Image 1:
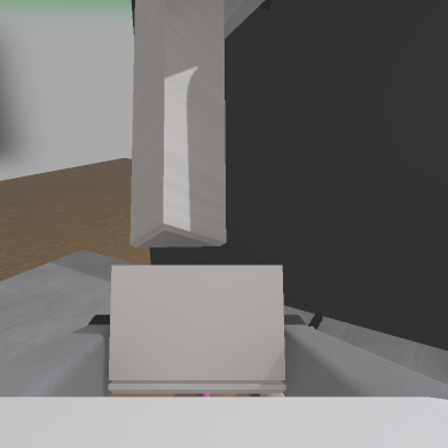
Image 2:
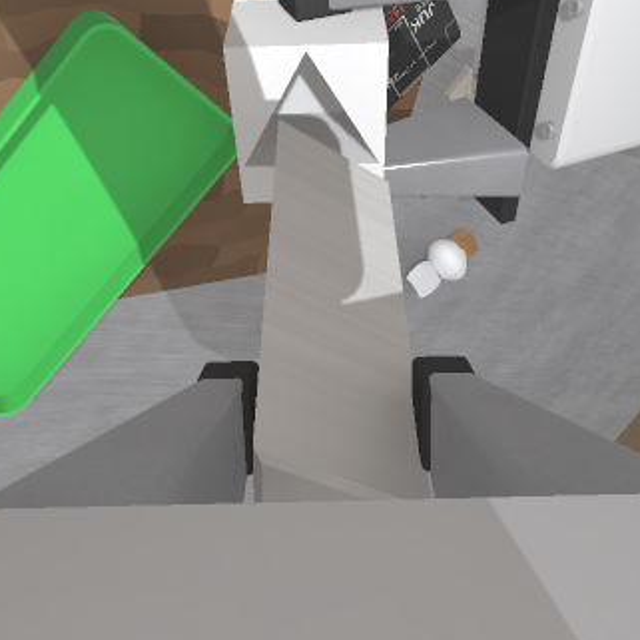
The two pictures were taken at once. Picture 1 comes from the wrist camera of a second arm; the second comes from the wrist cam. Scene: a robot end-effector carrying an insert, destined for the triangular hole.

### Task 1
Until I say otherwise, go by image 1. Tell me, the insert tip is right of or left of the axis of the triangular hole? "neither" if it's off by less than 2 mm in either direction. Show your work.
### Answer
Tip at (173, 242), triangular hole at (197, 274)
Gap along the axis ≈ 9.1 mm
Pushed straight in, it lands at (173, 273)
Its miss has a component of 23.9 px left
Scale that way ≈ 3.53 px/mm
Offset = 23.9 / 3.53 = 6.8 mm
Answer: left
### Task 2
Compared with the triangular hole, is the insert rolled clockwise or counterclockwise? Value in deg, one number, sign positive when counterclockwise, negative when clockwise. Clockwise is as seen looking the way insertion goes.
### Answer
25
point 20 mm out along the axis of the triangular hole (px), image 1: (197, 205)
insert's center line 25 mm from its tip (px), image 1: (174, 158)
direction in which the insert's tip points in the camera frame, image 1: [0.00, 0.99, -0.12]
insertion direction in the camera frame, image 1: [0.00, 0.99, -0.12]
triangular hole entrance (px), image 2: (309, 130)
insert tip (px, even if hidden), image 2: (314, 175)
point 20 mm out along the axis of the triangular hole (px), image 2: (309, 177)
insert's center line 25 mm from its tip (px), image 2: (314, 243)
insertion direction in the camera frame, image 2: [-0.01, -0.69, 0.72]
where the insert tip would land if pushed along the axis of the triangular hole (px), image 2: (315, 154)
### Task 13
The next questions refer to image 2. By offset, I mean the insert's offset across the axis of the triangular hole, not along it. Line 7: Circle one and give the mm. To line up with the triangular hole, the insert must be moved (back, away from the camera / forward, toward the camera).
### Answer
Forward, toward the camera, 6.7 mm
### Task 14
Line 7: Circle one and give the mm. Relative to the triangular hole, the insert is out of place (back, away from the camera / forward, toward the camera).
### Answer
Back, away from the camera, 6.7 mm
